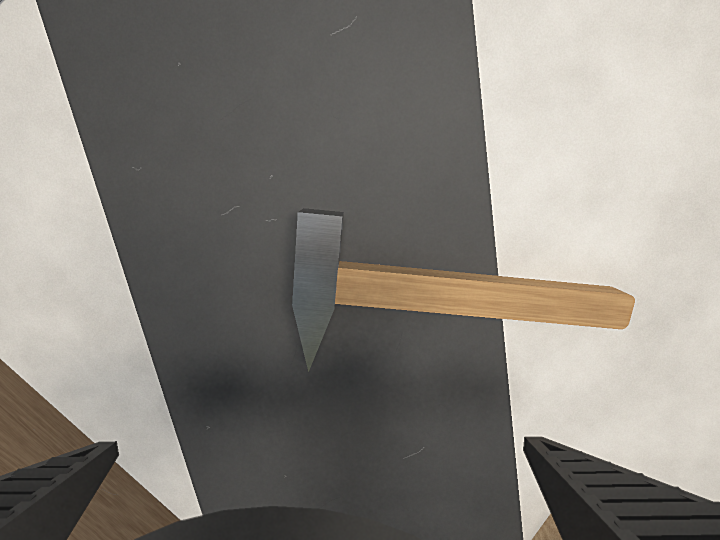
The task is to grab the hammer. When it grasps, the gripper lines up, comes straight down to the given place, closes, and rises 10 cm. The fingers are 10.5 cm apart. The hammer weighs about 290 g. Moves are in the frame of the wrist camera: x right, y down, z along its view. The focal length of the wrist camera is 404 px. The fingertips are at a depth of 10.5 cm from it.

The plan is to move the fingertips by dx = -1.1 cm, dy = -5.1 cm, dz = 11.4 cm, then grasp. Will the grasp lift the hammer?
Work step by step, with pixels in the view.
Open fingertips: [225, 260] and [418, 258]
Their height above the table: 1.0 cm
Way in: clear.
The fingers overlap it by 1.3 cm from their tips.
Width at the pads: 2.3 cm
Once gripped, the pads press on it about 5° from head-on.
Weight: about 290 g
Center of mass: [335, 278], 1.4 cm horizontally from the middle of where it's gripped
The pads can hold that.
Answer: Yes.

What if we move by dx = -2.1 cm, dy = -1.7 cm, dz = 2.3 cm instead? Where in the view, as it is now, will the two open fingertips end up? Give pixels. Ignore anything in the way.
[93, 361] and [426, 358]

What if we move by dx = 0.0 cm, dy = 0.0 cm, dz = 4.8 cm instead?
[194, 392] and [472, 389]

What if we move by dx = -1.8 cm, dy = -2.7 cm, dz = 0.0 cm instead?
[48, 343] and [454, 339]

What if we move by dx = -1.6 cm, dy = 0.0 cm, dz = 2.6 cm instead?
[117, 412] and [442, 409]
